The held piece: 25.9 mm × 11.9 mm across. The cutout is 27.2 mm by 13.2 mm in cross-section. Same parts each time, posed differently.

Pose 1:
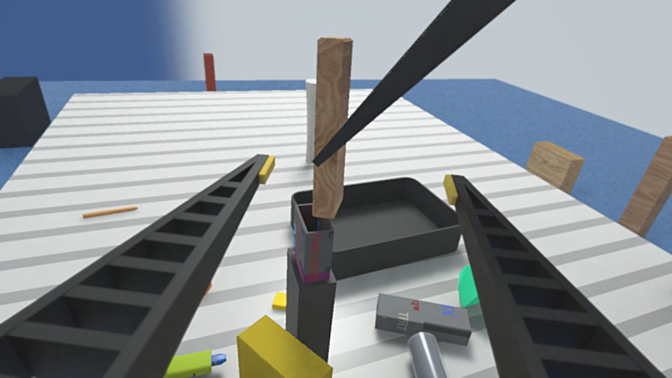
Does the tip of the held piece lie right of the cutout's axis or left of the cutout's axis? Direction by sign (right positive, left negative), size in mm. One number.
8.0

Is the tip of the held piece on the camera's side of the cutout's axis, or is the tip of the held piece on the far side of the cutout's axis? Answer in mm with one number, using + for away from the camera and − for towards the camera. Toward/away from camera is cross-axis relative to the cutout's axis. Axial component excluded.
-0.8

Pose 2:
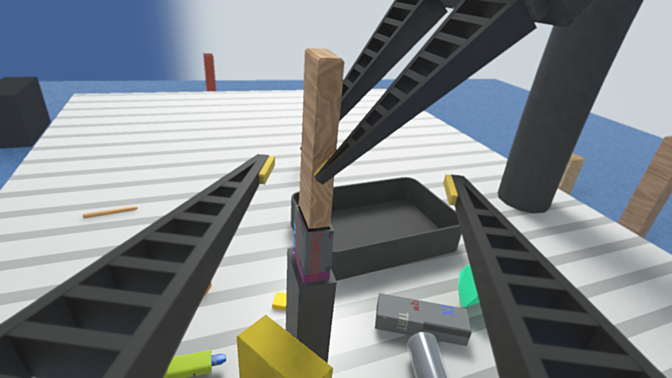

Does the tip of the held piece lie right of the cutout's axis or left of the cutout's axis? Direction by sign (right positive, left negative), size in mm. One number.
0.0

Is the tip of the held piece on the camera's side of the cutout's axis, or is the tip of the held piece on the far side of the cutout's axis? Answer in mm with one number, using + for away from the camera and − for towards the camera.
0.0

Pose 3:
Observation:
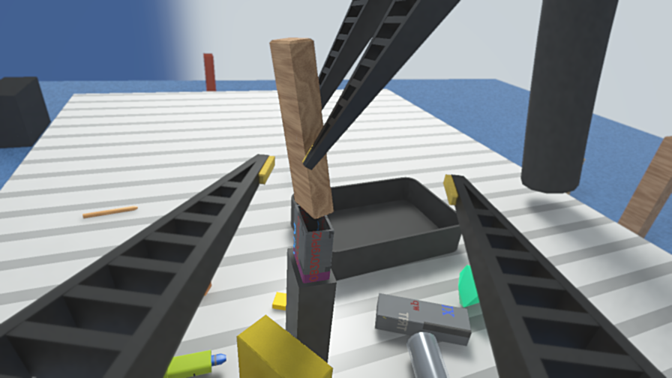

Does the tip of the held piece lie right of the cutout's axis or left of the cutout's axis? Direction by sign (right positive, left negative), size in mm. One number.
-0.3

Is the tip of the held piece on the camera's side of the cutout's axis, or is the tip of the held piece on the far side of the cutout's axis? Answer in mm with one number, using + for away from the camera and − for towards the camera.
0.2

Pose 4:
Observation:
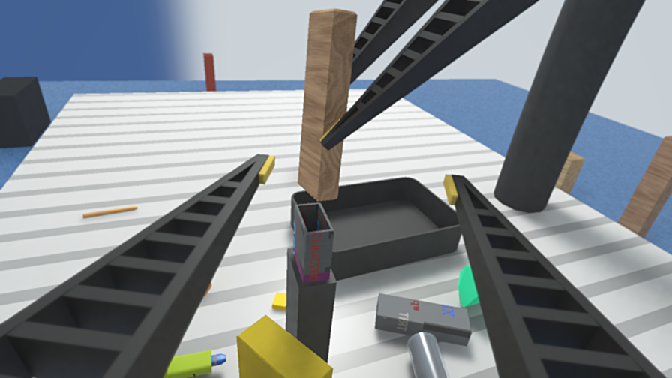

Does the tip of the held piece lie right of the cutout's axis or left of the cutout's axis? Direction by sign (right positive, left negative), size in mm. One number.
0.8

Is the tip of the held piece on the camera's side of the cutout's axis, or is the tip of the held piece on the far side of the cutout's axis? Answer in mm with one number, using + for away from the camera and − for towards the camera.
-3.6

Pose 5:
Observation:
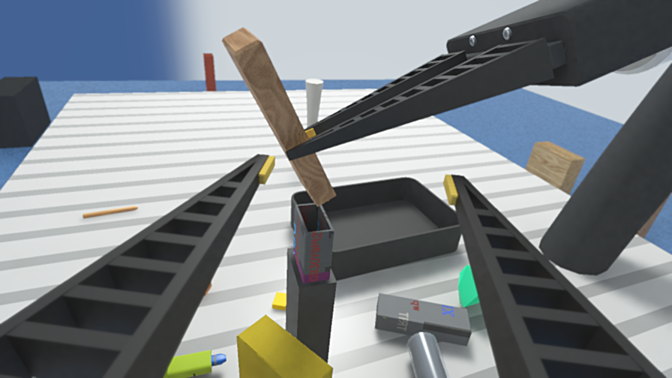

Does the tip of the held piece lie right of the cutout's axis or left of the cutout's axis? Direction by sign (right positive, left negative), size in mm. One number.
1.7

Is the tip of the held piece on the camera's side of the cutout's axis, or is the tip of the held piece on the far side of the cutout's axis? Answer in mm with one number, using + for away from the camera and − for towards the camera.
2.5

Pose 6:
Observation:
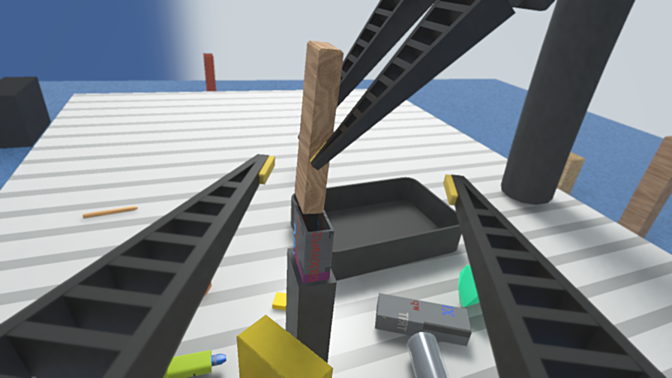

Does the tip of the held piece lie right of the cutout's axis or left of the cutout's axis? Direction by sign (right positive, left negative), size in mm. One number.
-3.8

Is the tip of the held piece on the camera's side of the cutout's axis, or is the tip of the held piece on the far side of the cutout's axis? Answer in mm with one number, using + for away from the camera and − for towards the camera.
11.4

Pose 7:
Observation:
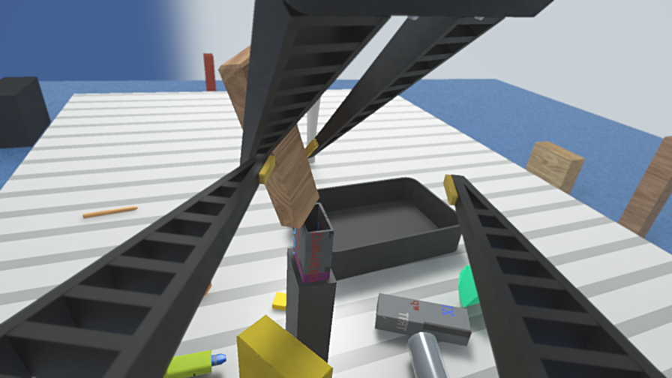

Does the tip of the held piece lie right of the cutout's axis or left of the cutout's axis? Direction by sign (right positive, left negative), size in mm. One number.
-7.1

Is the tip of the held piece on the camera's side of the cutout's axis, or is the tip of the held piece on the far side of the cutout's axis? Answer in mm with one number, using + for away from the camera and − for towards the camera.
-3.7

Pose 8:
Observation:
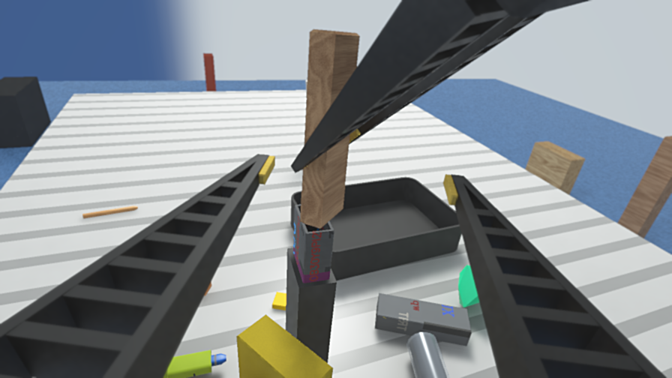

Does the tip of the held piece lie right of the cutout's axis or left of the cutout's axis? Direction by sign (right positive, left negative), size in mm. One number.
4.8

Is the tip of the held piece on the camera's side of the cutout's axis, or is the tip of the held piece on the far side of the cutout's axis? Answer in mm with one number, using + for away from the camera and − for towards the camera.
-16.5
